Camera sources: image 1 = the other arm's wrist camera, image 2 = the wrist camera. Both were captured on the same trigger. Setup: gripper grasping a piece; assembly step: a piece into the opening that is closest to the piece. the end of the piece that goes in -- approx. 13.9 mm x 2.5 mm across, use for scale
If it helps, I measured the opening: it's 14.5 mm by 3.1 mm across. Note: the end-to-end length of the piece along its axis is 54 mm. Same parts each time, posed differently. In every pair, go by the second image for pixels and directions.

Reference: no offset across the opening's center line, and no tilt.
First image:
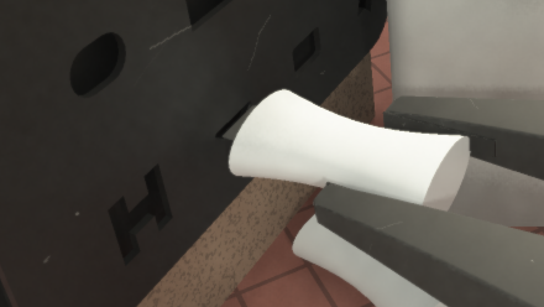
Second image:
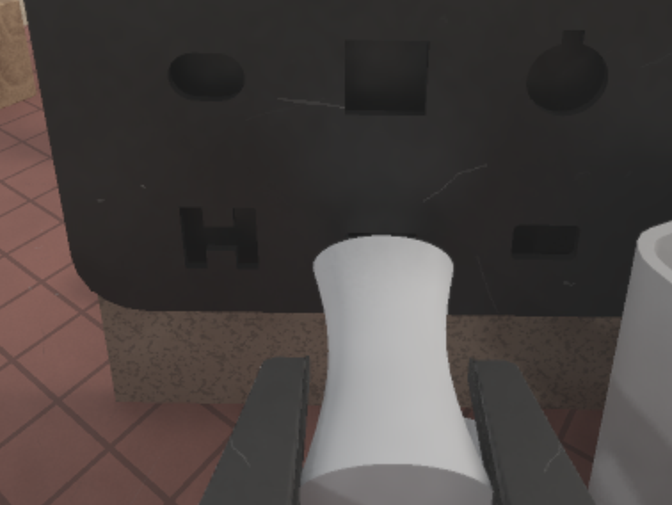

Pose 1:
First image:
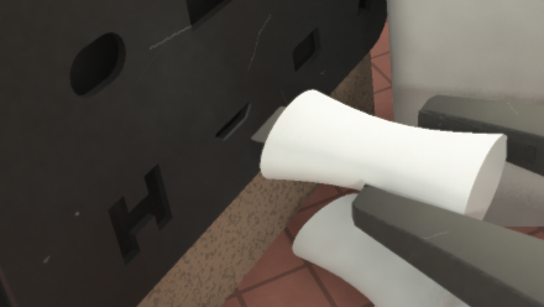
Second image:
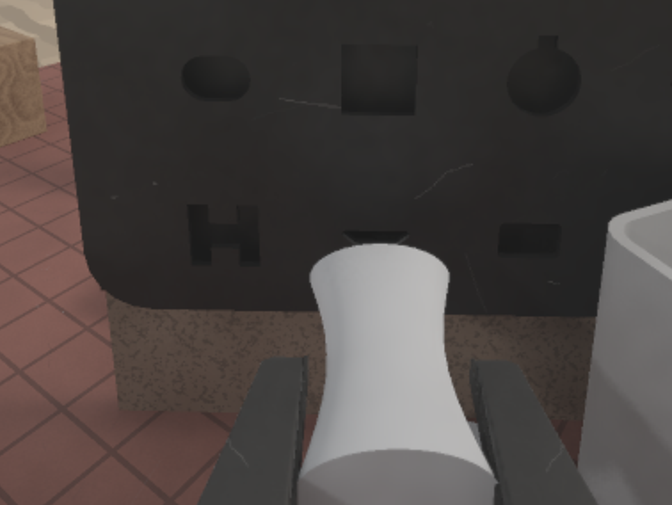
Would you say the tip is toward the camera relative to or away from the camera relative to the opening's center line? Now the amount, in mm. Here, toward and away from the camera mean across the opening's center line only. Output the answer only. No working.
Toward, 2 mm
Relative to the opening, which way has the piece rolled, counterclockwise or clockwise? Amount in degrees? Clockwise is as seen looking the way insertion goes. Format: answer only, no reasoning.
0°
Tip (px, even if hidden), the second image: (377, 256)
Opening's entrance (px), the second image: (376, 238)
